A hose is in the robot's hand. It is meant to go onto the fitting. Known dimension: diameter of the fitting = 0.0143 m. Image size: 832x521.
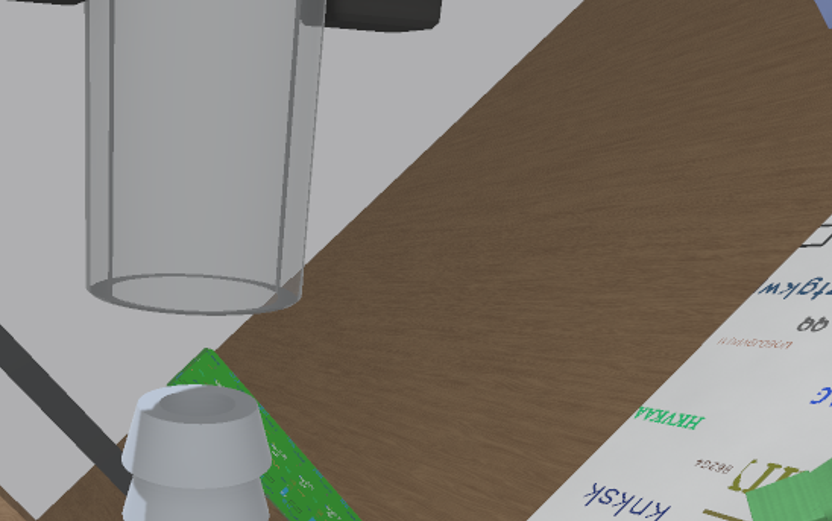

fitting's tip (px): [197, 403]
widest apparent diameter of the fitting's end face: 120 px
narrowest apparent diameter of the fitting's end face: 39 px
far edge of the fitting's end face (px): [197, 384]
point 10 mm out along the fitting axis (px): [199, 295]
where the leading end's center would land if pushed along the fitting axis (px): [192, 409]
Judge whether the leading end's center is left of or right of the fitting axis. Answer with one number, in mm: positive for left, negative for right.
0.5
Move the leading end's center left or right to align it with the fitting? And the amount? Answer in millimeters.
0.5 mm right
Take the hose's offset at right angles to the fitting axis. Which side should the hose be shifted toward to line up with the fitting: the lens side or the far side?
the far side
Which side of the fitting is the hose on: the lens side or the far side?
the lens side
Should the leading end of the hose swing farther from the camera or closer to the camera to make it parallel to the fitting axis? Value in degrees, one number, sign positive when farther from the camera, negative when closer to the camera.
1
